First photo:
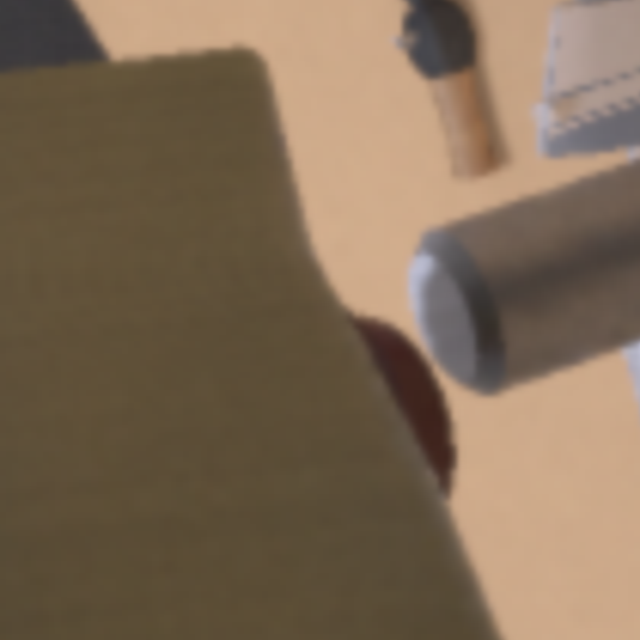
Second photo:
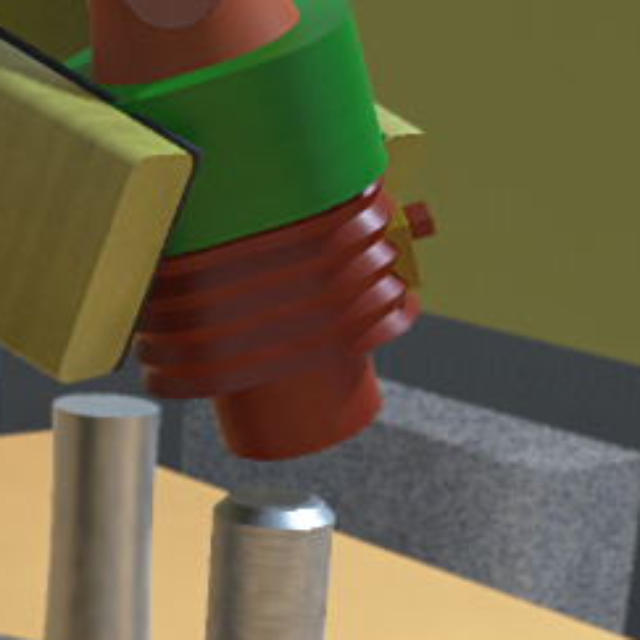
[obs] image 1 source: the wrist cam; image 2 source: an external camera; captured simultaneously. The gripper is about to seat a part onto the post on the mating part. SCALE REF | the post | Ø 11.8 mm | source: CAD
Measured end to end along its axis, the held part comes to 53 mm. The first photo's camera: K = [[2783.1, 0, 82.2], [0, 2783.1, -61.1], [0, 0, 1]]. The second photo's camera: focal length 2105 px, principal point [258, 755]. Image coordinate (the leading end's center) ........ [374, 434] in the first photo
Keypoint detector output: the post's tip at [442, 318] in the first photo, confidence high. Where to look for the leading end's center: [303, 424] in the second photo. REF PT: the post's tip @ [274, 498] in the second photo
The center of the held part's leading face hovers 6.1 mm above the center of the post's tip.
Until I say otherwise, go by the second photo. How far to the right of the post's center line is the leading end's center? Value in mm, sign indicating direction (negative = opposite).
2.2
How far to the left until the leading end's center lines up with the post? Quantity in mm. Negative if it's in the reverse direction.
2.2
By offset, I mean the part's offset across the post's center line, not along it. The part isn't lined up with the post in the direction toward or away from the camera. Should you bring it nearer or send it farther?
Nearer
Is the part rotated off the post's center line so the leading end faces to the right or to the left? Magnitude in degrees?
19° right
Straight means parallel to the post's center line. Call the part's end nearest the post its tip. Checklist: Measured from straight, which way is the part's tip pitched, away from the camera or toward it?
The tip is pitched 11° away from the camera.
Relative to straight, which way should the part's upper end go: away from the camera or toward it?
Its upper end should go away from the camera.
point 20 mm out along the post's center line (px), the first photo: [172, 412]
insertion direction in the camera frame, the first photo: [0.91, -0.26, 0.31]
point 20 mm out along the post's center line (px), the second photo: [290, 290]
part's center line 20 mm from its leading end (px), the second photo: [248, 232]
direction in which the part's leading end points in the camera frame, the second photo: [0.27, 0.82, 0.51]
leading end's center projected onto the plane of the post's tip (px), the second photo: [298, 484]
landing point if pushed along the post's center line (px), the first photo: [454, 406]
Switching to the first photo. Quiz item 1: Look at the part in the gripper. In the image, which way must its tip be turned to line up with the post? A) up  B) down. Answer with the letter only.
A
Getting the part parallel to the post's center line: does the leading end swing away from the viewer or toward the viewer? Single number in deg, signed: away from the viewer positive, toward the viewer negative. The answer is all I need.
-21
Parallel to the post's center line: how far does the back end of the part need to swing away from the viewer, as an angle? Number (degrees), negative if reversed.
21
